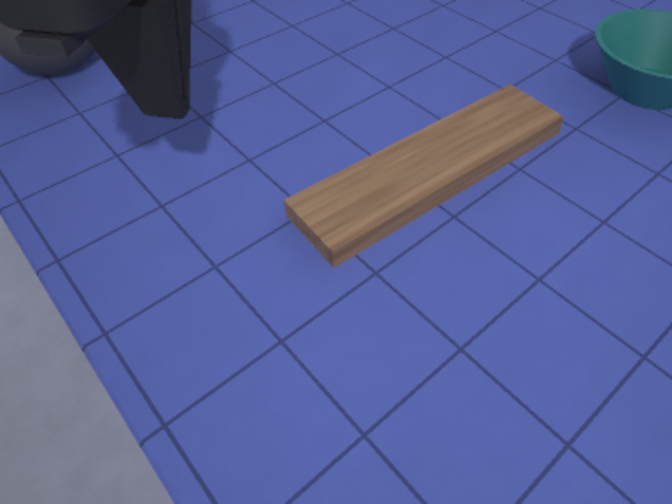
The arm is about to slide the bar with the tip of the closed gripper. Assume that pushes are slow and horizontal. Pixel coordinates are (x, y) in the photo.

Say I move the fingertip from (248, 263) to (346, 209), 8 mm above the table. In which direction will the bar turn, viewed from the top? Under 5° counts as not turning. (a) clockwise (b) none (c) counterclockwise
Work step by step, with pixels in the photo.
In the photo, it goes mostly right.
The center of mass is at (434, 163).
The push's line passes through the center of mass.
Pushing right, through the center of mass, slides it with almost no turn.
Answer: b
